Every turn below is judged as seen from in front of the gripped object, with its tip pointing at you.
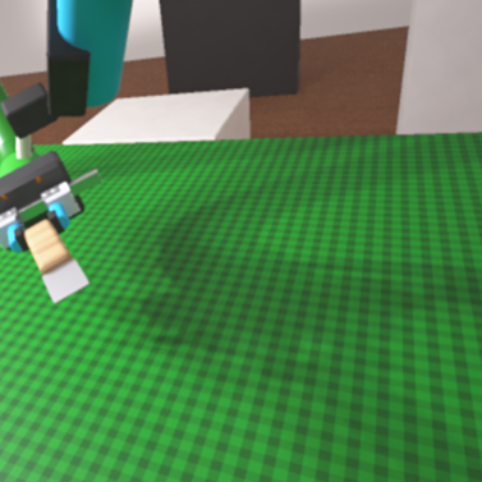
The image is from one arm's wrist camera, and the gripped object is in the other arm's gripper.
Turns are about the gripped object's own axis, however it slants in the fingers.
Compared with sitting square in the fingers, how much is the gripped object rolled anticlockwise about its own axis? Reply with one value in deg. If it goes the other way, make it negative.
0.0
